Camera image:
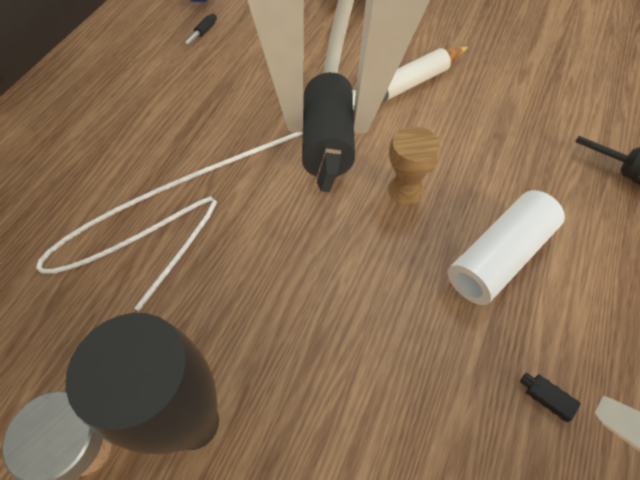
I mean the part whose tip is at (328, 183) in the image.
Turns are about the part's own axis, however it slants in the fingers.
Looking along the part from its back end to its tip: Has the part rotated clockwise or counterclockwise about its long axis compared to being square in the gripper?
Counterclockwise

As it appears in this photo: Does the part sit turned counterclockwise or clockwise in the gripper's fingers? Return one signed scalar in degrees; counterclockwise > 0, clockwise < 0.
-10

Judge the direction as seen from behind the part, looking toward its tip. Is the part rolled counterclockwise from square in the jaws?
Yes
